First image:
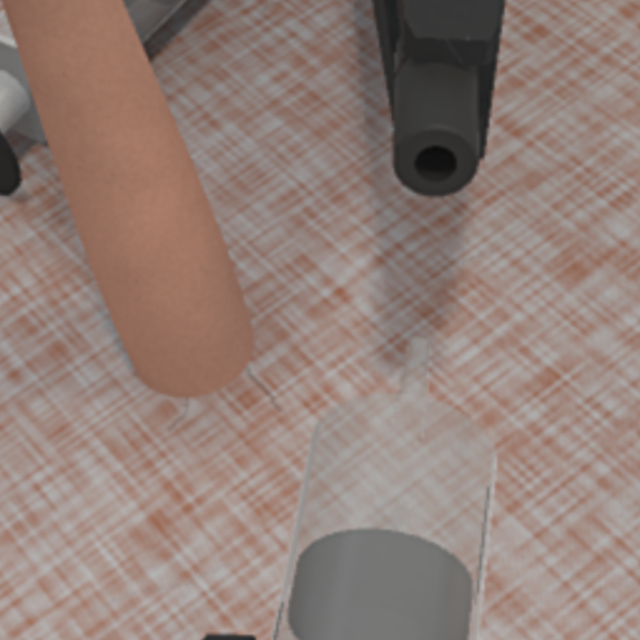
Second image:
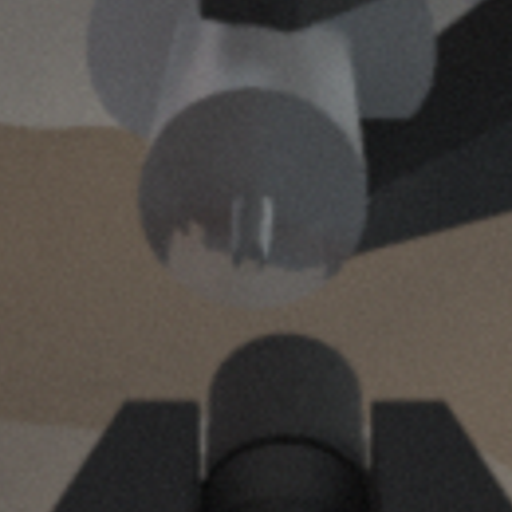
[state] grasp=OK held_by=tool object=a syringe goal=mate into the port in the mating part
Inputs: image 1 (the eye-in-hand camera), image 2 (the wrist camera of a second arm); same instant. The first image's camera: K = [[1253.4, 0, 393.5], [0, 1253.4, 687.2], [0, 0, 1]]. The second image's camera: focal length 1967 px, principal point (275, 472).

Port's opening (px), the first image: (435, 164)
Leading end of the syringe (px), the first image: (419, 346)
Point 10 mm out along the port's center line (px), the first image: (435, 218)
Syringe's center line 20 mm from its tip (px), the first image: (400, 477)
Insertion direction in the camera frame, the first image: [0.02, -0.88, 0.47]
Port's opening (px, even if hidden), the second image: (285, 400)
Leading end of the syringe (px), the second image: (249, 258)
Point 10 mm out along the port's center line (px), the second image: (285, 338)
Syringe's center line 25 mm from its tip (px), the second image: (254, 177)
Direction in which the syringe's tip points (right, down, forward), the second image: [-0.01, 0.42, -0.91]
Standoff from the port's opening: 29 mm
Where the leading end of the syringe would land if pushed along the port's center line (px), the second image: (243, 418)
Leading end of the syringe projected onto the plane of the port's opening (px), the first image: (422, 183)
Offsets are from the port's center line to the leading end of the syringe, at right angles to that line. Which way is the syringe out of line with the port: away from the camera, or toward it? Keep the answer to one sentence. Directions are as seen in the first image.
It is out of line away from the camera.
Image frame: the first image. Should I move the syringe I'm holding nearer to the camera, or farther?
I should move it nearer.
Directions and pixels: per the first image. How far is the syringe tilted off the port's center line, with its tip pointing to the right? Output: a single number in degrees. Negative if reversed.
+5.7
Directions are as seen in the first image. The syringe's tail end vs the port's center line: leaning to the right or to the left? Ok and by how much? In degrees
5.7° left
